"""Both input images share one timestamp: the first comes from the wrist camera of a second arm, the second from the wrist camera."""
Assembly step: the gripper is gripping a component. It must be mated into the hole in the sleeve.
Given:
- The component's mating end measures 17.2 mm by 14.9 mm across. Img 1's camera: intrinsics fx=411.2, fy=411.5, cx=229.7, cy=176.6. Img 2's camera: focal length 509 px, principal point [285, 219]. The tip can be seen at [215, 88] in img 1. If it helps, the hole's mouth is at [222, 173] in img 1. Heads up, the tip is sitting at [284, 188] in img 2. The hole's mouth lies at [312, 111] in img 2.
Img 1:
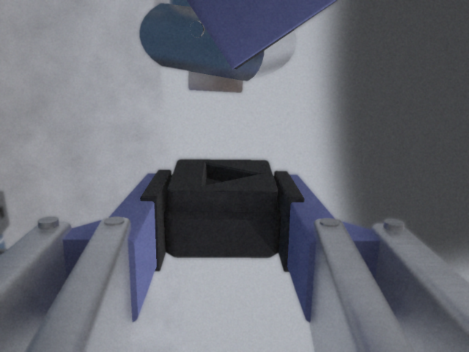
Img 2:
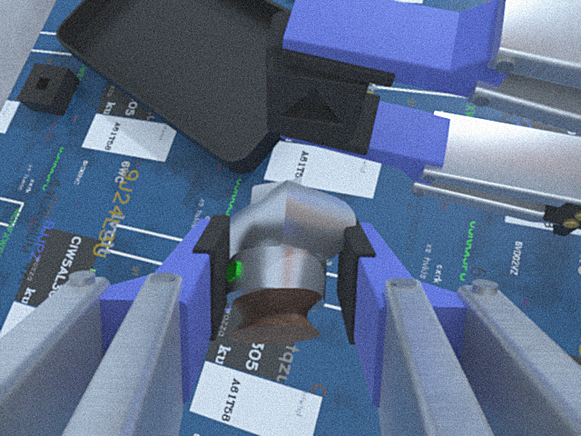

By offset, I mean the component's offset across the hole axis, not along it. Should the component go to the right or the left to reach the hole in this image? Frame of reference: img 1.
The right
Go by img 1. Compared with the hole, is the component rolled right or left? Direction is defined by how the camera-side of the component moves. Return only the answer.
left
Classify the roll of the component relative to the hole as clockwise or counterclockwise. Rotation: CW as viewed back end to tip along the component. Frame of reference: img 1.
clockwise
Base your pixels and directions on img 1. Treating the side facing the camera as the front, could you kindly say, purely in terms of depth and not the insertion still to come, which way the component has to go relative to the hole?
Toward the front
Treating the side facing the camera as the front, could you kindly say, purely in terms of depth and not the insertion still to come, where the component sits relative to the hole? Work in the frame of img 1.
Behind it
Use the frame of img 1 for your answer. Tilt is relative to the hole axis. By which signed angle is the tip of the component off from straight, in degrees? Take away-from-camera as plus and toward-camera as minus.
+4°
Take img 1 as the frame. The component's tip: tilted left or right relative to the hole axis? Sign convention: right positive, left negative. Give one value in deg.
-2
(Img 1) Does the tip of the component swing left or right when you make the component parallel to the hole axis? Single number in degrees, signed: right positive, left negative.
+2
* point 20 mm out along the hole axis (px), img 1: [223, 114]
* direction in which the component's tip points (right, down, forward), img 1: [-0.05, 0.90, 0.42]
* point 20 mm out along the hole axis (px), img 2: [304, 165]
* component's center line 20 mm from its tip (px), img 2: [279, 248]
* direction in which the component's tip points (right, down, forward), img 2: [0.08, -0.92, 0.39]
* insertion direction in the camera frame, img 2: [0.14, -0.93, 0.35]
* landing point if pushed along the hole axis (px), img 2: [296, 113]
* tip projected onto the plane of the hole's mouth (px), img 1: [215, 167]
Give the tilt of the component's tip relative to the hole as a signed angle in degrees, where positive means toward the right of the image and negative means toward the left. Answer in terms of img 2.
-4°
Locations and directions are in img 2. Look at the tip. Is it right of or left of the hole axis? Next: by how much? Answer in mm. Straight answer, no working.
5.3 mm left
